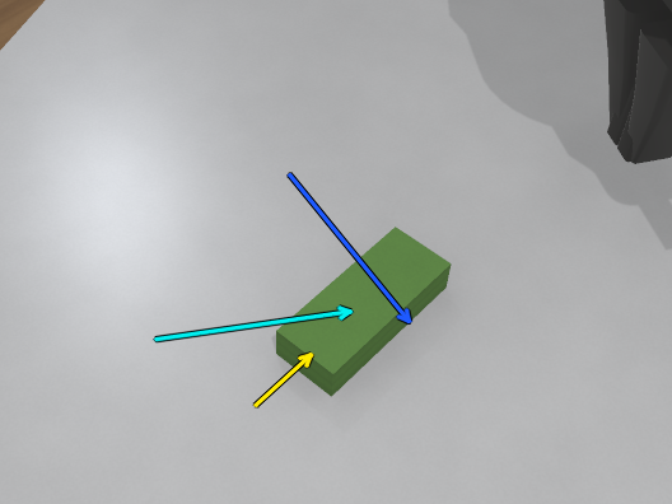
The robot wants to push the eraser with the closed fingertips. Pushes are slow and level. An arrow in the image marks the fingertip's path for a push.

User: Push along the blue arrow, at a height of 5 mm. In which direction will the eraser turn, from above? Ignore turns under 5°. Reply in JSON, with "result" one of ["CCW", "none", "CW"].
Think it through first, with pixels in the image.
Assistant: The push goes from [289, 174] to [409, 321].
In the image, it goes mostly down.
The center of mass is at [364, 308].
The push's line passes right of the center of mass.
Pushing down, right of the center of mass, turns it clockwise.
Answer: {"result": "CW"}
